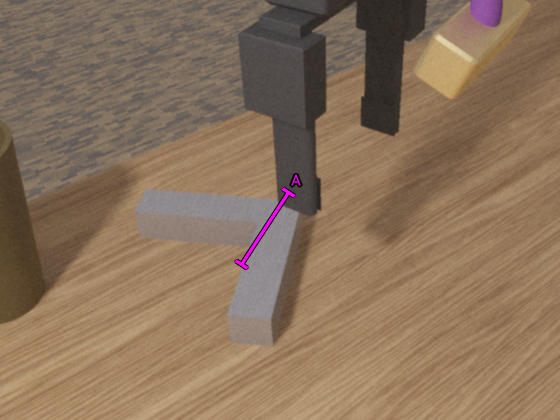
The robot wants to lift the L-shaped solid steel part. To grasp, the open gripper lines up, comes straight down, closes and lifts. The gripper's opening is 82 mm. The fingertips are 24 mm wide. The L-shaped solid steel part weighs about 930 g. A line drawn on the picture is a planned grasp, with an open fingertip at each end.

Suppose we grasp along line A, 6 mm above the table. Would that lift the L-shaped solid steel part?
No.
